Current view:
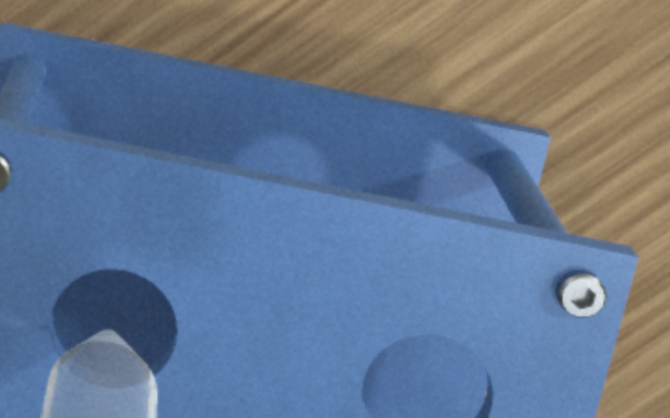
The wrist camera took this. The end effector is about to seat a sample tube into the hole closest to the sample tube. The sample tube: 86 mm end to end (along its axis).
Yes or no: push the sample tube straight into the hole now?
Yes. It's lined up and straight, so guide it straight in.
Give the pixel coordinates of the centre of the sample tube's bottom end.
(108, 341)
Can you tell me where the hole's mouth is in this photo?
(113, 329)
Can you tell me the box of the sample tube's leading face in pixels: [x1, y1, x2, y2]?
[95, 329, 120, 353]
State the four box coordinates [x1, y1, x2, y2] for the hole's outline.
[50, 269, 177, 387]
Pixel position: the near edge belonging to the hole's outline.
(120, 269)
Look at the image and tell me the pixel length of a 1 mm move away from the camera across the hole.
7.7
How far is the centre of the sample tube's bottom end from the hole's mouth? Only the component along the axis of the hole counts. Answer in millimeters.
4.8 mm
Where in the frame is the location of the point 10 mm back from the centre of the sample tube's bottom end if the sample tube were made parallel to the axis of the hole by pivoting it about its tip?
(102, 388)
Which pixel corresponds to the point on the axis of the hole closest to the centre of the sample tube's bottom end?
(110, 349)
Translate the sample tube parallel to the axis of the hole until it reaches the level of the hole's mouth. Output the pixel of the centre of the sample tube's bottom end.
(110, 321)
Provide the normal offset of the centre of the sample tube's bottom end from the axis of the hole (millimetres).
1.1 mm
